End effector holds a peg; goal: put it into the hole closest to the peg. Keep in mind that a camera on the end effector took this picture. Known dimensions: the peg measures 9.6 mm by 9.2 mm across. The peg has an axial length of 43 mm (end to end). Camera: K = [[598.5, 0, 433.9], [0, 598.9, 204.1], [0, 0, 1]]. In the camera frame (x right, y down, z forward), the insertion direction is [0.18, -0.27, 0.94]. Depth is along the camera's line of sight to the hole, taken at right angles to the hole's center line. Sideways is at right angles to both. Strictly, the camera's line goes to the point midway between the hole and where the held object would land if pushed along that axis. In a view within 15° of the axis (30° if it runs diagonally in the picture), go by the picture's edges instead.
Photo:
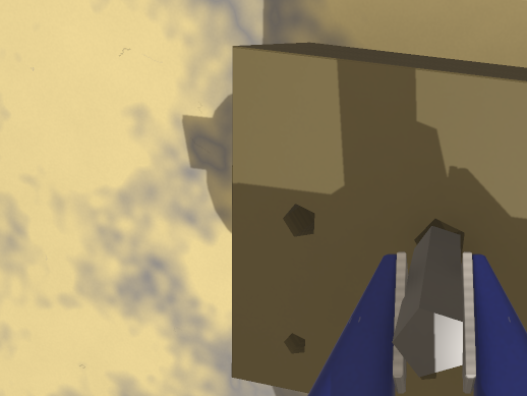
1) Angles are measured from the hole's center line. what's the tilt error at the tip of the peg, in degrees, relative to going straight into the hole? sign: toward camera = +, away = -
-7.5°

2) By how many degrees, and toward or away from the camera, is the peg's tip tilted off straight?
7.5 degrees, away from the camera.

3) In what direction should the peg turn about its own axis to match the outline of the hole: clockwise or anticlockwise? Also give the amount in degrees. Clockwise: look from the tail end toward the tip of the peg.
clockwise, 6.3 deg

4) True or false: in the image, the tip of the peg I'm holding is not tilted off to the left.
False

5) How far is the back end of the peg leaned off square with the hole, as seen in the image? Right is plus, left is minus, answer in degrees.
6.1°

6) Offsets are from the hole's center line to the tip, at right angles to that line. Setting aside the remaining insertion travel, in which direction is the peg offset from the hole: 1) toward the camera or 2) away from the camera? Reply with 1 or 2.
2

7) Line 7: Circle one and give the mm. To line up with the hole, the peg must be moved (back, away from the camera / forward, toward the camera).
Forward, toward the camera, 1 mm
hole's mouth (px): (440, 244)
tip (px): (439, 249)
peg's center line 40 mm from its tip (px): (432, 332)
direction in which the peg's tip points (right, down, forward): [0.03, -0.21, 0.98]

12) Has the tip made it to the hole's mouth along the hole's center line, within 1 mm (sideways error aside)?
yes
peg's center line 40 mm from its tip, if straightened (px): (388, 348)
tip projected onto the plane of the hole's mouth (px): (440, 247)
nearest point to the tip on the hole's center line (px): (439, 246)
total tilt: 9.6 deg
